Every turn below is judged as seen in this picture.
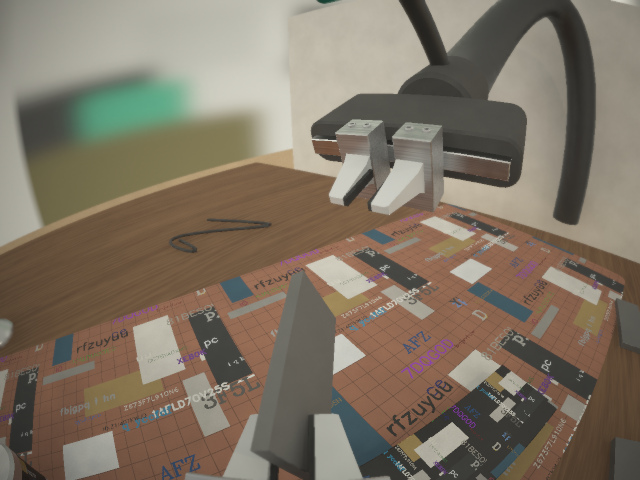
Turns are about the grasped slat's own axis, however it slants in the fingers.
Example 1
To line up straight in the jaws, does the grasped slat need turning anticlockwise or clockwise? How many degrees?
26 deg clockwise
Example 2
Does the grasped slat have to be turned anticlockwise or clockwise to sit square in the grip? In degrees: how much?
26 deg clockwise
